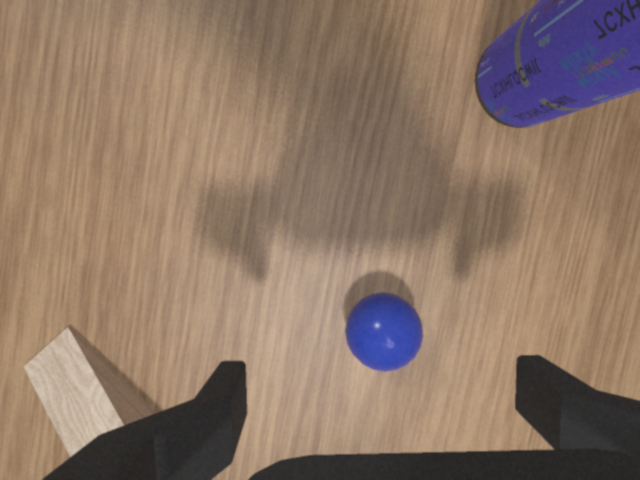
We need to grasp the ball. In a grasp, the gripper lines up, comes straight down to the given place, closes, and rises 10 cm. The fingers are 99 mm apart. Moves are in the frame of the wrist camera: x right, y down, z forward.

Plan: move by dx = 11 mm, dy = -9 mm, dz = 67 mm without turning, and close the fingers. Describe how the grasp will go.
It's held firmly, and lifts cleanly.
